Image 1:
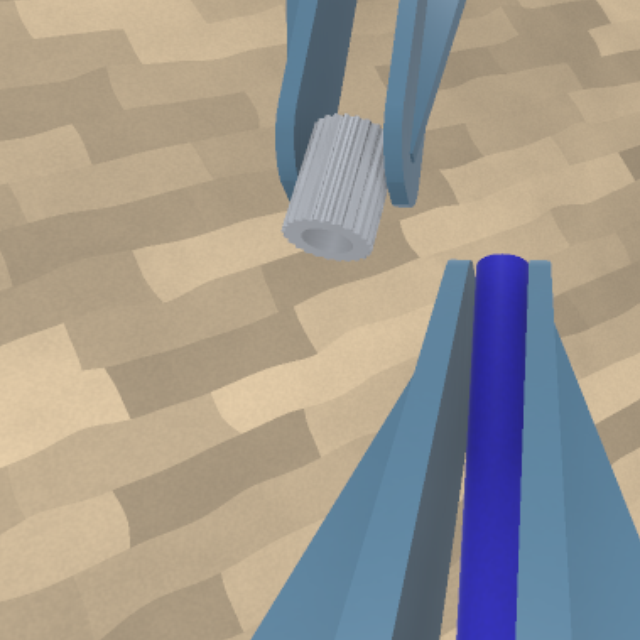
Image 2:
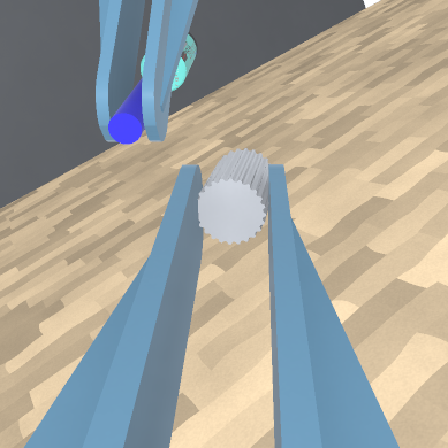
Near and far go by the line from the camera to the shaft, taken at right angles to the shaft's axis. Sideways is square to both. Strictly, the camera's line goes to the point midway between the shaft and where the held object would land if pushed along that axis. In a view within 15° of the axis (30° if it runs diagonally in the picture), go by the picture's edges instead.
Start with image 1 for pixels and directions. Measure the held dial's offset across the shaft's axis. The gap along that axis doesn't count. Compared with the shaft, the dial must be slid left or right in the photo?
Right
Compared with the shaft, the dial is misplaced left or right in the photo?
Left
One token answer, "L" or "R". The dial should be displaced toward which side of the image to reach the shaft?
R
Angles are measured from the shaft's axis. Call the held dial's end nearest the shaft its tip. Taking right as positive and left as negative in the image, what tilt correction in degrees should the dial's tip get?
6.4°
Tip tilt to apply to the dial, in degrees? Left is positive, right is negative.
-6.4°
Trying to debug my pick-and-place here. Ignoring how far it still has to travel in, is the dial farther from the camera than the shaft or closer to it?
Farther
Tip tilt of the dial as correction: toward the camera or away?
As correction, the tip should be tilted 5.5° toward the camera.
